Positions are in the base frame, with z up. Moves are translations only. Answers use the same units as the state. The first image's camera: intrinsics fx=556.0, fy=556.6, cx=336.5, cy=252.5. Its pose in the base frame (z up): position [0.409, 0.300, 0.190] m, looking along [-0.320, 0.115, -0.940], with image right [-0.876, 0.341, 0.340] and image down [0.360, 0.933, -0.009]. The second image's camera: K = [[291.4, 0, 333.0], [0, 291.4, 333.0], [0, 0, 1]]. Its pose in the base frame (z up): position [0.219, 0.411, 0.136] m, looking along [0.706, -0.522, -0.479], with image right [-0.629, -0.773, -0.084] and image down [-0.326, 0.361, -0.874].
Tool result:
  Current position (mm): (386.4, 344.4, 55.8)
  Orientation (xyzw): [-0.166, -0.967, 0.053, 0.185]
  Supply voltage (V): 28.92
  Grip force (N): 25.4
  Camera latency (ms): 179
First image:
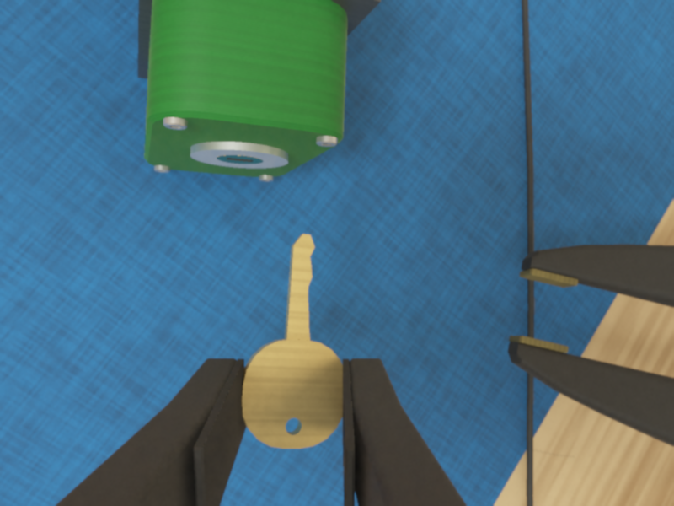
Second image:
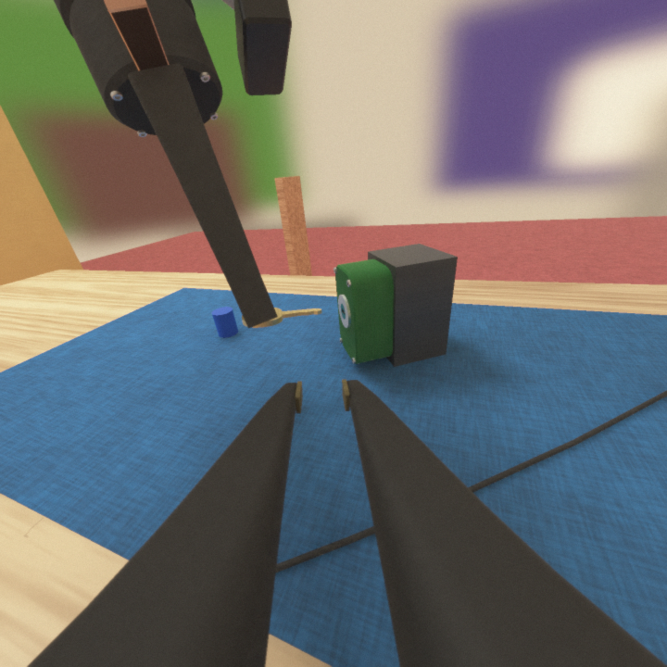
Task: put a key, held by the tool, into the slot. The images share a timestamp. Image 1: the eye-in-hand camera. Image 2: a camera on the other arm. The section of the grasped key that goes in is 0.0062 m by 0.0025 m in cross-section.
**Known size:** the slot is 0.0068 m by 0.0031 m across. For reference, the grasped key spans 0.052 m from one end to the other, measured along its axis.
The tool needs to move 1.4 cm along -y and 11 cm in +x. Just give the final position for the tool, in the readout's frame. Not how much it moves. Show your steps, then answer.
Now at (386.4, 344.4, 55.8)
Move by (110.0, -14.0, 0.0)
x: 386.4 + 110.0 = 496.4
y: 344.4 - 14.0 = 330.4
z: 55.8 + 0.0 = 55.8
Final answer: (496.4, 330.4, 55.8)
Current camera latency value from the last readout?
179 ms
